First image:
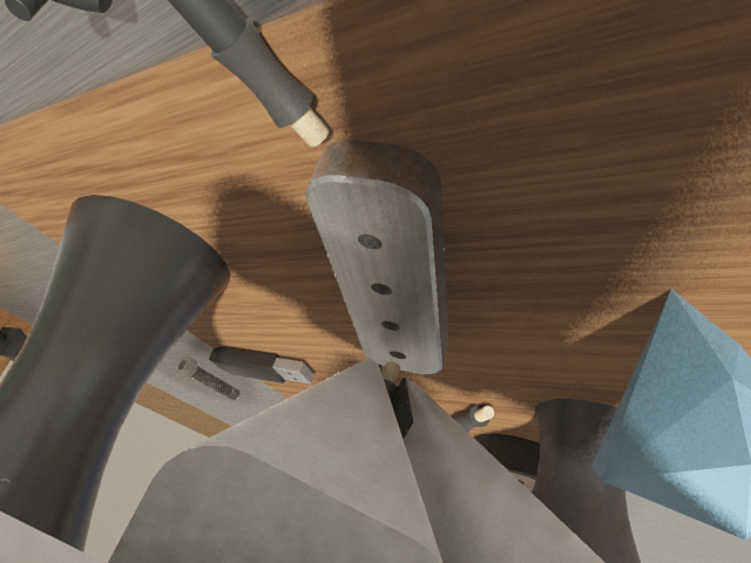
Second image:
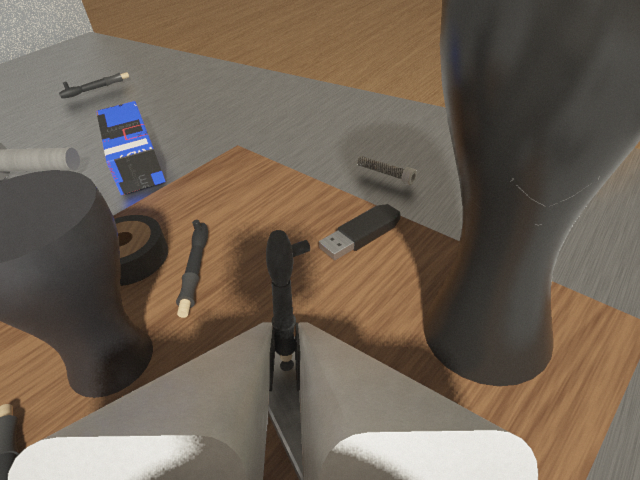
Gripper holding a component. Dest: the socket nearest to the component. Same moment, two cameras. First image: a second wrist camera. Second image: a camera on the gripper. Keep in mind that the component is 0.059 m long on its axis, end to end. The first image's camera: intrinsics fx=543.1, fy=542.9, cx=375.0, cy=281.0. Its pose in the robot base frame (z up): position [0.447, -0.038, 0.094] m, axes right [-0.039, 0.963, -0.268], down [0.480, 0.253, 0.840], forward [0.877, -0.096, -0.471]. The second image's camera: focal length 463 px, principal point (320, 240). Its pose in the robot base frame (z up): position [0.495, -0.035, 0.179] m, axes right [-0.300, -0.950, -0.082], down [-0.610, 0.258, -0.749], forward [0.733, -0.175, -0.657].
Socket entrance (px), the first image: (397, 355)
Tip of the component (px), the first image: (393, 365)
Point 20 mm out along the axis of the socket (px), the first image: (379, 422)
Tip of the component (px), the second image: (286, 356)
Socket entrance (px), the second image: (287, 365)
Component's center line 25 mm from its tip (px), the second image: (283, 313)
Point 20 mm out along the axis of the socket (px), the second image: (279, 330)
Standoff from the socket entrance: 2.6 mm
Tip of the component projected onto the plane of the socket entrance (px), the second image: (287, 360)
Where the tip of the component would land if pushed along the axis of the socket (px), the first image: (395, 356)
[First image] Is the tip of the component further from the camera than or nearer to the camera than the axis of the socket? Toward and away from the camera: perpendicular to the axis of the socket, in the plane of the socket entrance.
Further
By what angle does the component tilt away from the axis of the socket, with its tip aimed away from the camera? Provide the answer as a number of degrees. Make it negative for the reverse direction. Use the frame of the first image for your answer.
4
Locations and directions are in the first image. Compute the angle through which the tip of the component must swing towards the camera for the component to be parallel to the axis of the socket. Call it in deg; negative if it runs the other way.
4
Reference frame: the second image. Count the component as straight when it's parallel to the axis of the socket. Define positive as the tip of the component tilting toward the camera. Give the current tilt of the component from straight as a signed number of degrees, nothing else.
-3
